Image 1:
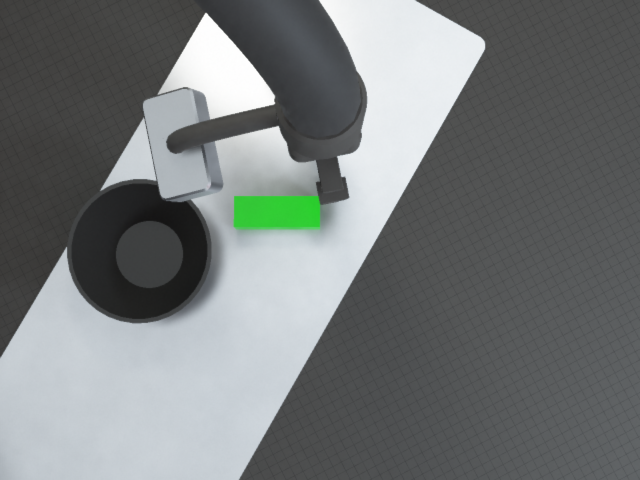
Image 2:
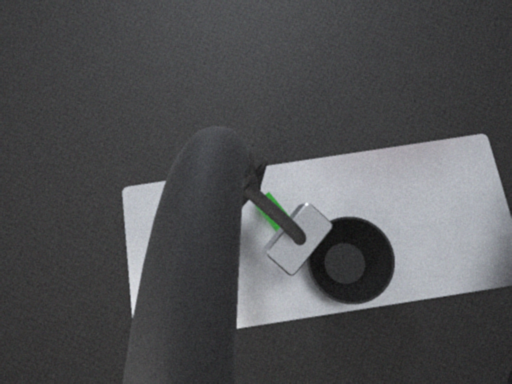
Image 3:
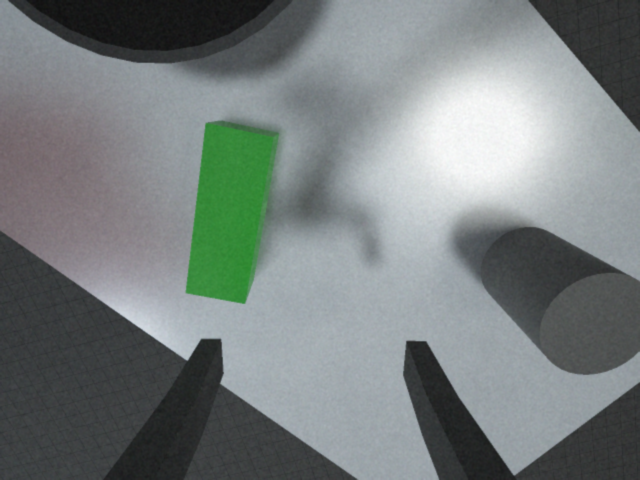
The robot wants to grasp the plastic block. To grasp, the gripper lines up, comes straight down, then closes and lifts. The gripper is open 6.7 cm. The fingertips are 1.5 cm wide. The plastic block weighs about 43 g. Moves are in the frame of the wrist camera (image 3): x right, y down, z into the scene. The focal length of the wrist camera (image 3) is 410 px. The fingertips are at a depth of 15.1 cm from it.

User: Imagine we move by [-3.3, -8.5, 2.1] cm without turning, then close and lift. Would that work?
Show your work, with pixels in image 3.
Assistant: Open fingertips: [154, 139] and [314, 141]
Their height above the table: 0.9 cm
Way in: clear.
The fingers overlap it by 1.6 cm from their tips.
Width at the pads: 2.7 cm
Once gripped, the pads press on it head-on.
Weight: about 43 g
Center of mass: [232, 212], 3.2 cm horizontally from the middle of where it's gripped
The pads can hold that.
Answer: Yes
